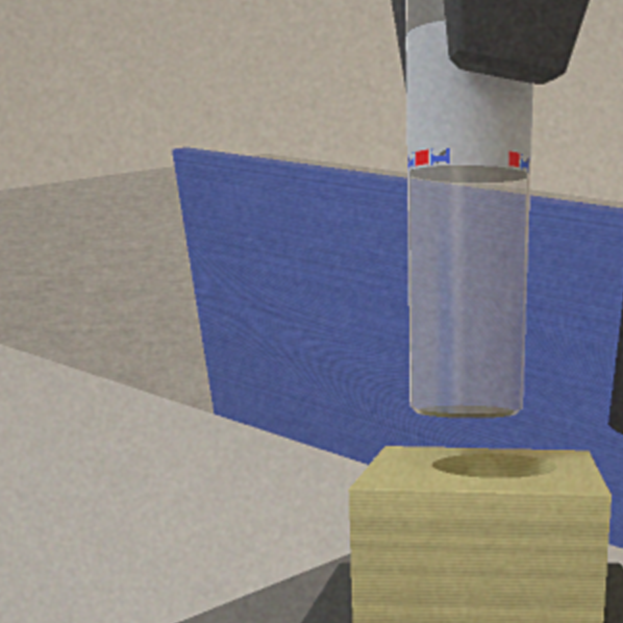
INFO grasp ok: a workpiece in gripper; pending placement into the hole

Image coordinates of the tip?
[466, 411]
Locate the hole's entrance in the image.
[494, 465]
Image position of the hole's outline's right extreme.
[556, 466]
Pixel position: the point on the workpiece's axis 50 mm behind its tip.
[469, 108]
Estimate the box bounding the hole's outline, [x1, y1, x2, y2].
[432, 453, 556, 478]
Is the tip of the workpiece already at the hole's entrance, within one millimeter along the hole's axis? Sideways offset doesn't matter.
no
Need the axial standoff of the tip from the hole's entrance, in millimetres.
8.1 mm
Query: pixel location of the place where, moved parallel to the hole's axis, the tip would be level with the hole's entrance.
[466, 454]
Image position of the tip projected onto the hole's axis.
[495, 419]
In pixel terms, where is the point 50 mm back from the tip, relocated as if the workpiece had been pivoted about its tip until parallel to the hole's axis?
[469, 108]
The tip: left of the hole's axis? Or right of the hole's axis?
left
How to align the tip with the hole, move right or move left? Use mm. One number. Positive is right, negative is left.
5.2
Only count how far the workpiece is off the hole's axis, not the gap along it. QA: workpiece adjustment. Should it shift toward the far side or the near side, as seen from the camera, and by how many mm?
Near side, 9.4 mm
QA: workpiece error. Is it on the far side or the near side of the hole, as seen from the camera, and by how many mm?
Far side, 9.4 mm
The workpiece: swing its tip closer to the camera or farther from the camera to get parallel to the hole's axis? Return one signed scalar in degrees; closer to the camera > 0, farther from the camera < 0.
0
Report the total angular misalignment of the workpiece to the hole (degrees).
0 deg
